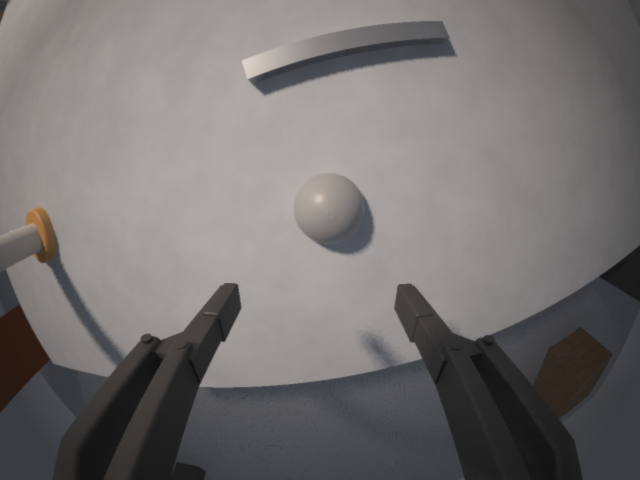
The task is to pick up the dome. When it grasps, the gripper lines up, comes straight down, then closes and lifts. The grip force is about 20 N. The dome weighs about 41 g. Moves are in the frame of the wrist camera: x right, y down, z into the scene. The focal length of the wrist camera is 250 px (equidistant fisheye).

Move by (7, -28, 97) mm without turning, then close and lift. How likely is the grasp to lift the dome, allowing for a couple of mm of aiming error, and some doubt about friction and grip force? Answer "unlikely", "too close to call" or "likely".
unlikely

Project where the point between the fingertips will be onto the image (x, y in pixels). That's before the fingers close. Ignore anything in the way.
(327, 241)

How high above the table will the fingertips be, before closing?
14 mm

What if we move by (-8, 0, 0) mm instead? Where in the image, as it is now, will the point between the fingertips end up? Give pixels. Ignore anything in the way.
(300, 298)

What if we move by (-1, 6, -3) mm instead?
(315, 312)
